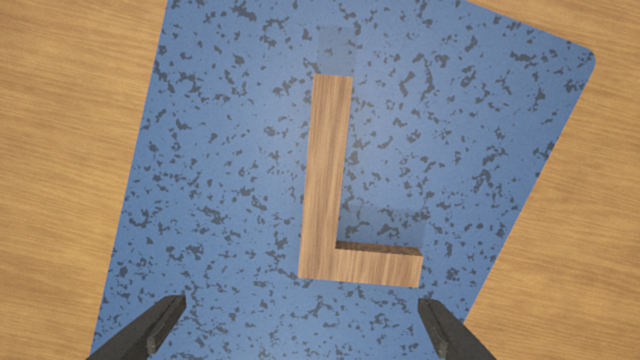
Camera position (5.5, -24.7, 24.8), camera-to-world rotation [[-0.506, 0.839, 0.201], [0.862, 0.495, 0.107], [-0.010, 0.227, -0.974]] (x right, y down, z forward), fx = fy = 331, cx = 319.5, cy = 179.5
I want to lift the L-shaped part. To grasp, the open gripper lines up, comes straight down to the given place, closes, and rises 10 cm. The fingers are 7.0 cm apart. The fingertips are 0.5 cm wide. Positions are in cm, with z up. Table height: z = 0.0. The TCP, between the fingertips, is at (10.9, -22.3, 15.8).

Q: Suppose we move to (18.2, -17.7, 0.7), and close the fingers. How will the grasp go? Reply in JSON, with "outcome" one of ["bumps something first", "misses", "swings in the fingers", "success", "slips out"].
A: {"outcome": "misses"}
